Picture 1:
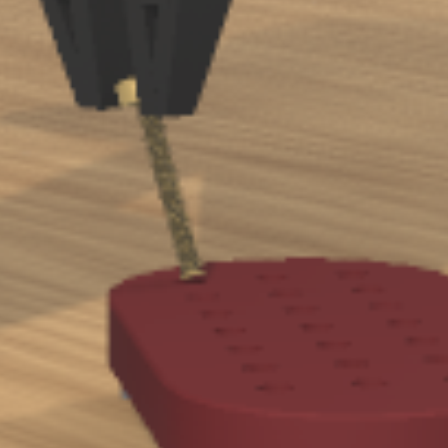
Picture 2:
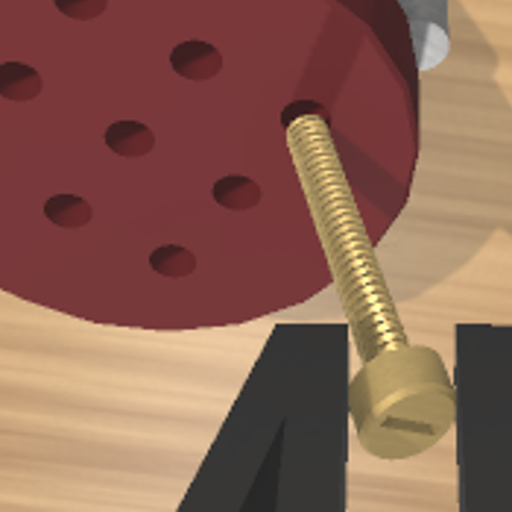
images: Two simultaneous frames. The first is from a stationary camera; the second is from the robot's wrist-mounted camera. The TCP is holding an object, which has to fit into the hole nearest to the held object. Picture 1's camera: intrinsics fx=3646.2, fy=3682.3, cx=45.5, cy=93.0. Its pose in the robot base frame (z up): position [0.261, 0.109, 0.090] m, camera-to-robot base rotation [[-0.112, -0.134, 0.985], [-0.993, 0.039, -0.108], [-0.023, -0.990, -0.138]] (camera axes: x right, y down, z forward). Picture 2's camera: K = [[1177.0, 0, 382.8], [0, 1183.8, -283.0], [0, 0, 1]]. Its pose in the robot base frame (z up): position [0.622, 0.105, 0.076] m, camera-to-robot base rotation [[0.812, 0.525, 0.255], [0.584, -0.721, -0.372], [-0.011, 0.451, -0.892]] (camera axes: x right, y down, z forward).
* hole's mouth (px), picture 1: (189, 281)
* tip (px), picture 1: (192, 275)
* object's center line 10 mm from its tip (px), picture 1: (169, 187)
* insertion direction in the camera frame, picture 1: [0.02, 0.99, 0.14]
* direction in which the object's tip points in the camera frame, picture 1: [0.26, 0.96, -0.09]
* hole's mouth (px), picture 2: (306, 118)
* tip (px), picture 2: (305, 129)
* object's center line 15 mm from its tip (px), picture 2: (369, 308)
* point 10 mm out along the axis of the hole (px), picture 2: (294, 238)
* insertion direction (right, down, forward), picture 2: [0.01, -0.45, 0.89]
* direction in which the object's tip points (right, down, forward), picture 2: [-0.31, -0.40, 0.86]
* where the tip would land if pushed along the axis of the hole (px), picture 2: (306, 123)
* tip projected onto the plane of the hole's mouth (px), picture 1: (192, 281)
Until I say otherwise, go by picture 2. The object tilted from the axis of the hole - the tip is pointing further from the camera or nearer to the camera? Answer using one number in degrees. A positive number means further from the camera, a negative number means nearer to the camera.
4
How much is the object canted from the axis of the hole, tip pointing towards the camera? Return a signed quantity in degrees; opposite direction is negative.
-4
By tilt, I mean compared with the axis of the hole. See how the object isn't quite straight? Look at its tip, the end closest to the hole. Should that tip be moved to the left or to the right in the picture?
Right
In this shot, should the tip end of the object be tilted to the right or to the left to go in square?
It should be tilted to the right.
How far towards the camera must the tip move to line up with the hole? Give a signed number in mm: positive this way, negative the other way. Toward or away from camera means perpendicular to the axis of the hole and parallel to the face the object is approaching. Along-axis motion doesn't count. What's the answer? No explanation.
0
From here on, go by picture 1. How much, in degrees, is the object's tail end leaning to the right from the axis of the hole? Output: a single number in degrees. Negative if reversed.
-14
